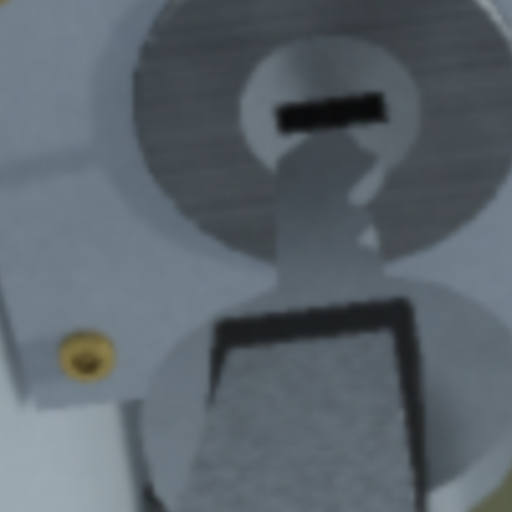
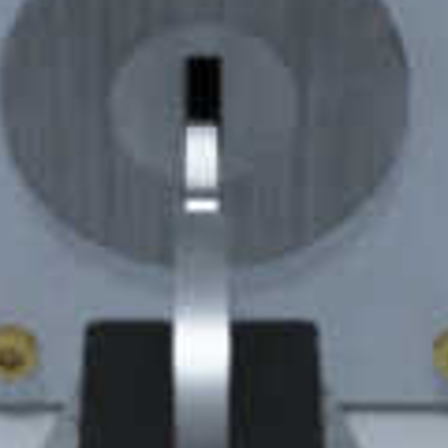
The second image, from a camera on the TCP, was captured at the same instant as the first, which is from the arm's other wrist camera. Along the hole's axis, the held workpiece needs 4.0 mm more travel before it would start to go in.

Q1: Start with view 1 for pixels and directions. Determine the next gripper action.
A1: It's lined up and straight, so guide it straight in.
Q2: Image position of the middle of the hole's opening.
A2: (330, 113)
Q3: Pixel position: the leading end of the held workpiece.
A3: (331, 140)
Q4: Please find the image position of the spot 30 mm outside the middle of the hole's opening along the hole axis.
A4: (331, 358)
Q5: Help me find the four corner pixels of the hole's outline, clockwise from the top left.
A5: (272, 104), (383, 90), (388, 121), (278, 135)
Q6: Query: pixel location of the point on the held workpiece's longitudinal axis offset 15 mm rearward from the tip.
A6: (332, 259)
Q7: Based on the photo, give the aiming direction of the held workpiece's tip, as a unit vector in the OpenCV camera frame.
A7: [0.00, -0.63, 0.78]
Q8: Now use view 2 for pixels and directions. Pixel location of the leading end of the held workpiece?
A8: (201, 135)
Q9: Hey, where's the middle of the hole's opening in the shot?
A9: (203, 105)
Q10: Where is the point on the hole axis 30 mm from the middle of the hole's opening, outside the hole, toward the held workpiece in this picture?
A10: (203, 358)
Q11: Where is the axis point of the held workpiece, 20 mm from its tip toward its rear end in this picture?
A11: (201, 301)
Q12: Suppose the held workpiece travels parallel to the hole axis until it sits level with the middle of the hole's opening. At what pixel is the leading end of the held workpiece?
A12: (201, 104)
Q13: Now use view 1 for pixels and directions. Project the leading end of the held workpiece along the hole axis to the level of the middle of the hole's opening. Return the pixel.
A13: (330, 111)
